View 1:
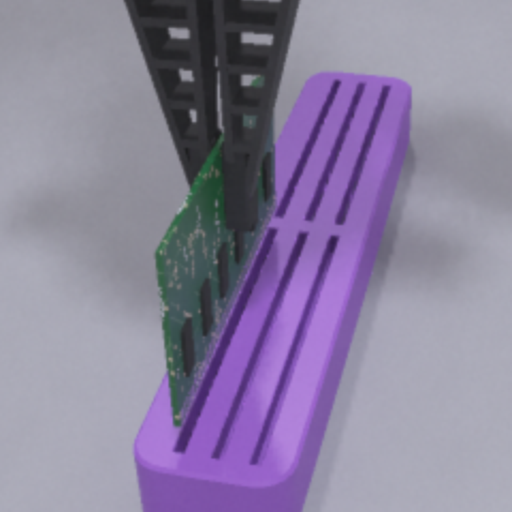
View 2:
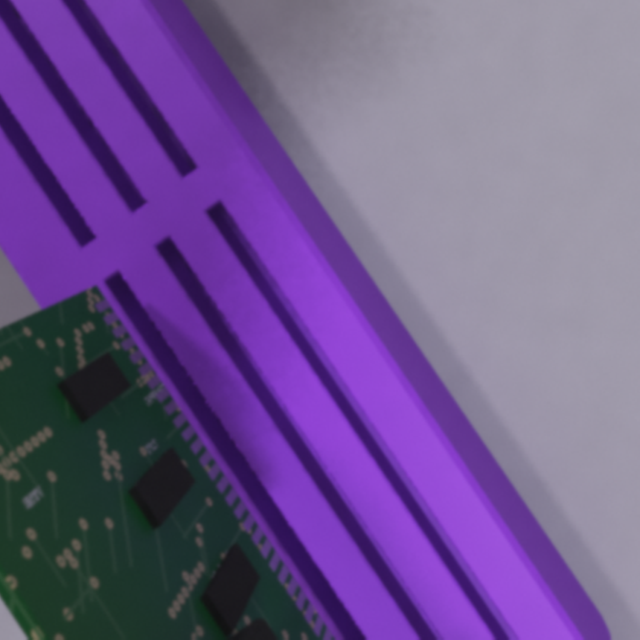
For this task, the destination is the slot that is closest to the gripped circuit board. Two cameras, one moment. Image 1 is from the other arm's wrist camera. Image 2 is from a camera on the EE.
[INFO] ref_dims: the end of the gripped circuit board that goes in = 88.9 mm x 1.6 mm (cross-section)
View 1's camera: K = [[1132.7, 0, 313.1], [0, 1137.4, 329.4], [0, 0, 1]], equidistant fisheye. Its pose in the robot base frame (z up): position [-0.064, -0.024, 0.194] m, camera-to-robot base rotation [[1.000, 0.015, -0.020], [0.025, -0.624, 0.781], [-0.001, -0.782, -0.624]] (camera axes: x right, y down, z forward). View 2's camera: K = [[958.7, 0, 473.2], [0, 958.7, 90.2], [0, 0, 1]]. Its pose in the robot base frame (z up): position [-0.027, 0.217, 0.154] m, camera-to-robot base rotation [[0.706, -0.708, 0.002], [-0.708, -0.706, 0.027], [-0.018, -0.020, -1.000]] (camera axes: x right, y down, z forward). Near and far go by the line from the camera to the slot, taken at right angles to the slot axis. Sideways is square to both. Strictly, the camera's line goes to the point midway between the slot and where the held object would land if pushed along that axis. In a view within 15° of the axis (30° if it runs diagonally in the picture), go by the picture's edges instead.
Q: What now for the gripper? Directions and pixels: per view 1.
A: It's lined up and straight, so guide it straight in.
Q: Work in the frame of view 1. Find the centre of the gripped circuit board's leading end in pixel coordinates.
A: [230, 304]
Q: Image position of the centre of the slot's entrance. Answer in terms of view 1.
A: [231, 326]
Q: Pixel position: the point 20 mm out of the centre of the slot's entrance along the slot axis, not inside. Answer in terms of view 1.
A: [227, 260]
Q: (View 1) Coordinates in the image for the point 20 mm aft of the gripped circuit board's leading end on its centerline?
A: [226, 235]
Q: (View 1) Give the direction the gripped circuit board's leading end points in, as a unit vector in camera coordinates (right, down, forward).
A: [0.00, 0.78, 0.63]
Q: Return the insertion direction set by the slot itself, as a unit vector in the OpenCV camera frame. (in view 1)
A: [0.00, 0.78, 0.62]
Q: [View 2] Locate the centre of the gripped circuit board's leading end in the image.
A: [280, 567]
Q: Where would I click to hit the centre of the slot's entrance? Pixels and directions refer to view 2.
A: [290, 544]
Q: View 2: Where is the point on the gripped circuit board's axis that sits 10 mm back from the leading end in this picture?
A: [262, 606]
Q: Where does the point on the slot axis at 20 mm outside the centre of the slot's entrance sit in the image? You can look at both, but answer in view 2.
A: [255, 620]
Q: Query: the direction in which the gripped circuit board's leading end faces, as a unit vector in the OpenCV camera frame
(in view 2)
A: [0.02, 0.02, 1.00]
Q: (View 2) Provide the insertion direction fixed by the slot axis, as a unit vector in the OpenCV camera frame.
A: [0.02, 0.02, 1.00]
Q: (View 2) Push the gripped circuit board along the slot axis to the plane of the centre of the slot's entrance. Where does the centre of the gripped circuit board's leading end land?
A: [291, 543]
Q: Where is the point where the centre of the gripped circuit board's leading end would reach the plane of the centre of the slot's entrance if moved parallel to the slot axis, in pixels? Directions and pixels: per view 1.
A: [232, 326]
